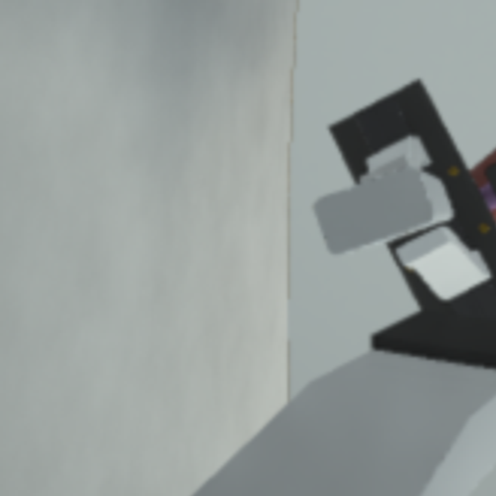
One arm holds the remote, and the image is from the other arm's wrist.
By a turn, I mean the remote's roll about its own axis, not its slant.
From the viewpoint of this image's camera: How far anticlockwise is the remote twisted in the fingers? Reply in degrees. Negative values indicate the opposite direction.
-7.7
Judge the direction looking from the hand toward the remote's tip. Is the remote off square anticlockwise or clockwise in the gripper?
Anticlockwise
